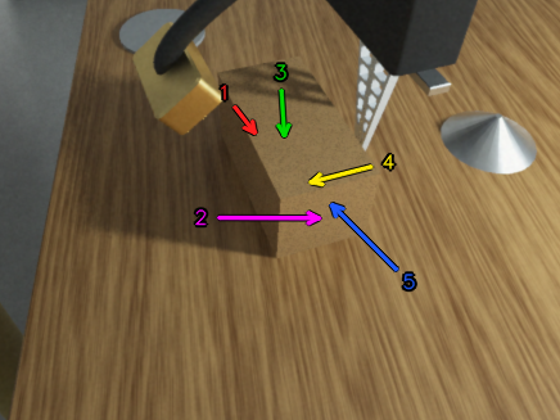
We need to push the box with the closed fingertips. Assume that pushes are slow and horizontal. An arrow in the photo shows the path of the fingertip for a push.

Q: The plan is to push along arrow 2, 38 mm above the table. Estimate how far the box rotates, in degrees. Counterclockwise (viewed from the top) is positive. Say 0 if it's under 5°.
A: 17
